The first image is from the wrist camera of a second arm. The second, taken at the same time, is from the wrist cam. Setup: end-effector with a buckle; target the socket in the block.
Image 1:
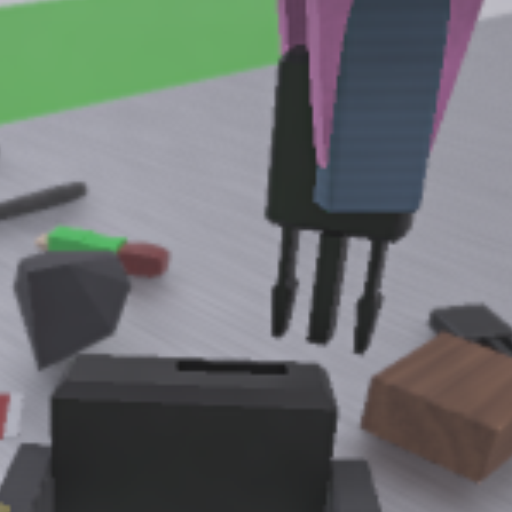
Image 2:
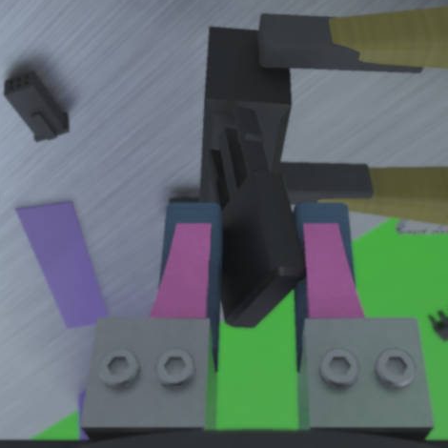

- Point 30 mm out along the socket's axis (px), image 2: (227, 270)
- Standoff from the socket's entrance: 5 mm
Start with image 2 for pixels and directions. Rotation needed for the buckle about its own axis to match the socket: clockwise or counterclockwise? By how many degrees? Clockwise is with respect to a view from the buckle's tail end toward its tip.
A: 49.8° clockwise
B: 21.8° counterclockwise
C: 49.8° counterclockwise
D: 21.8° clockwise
B
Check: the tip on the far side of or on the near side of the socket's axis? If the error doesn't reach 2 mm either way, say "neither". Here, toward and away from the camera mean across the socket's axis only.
Near side
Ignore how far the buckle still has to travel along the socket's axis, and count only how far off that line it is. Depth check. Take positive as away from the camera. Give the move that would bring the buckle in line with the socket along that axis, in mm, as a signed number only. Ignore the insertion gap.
+14
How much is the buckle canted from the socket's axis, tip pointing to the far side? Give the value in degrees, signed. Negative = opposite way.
-0.9
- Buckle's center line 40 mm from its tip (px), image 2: (265, 301)
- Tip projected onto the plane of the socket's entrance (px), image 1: (316, 368)
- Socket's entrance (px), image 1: (231, 367)
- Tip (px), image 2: (229, 132)
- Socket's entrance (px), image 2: (230, 158)
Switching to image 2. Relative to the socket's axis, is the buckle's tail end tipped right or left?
Right
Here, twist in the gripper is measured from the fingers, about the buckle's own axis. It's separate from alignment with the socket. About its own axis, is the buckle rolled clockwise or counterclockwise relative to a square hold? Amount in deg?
Clockwise, 27.6°
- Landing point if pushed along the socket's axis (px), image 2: (230, 116)
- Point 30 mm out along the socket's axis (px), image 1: (246, 168)
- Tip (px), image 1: (320, 340)
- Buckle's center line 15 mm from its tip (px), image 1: (333, 248)
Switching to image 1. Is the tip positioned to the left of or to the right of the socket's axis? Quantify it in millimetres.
Right, 14 mm
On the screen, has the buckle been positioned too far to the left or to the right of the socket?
It has been positioned too far to the right.
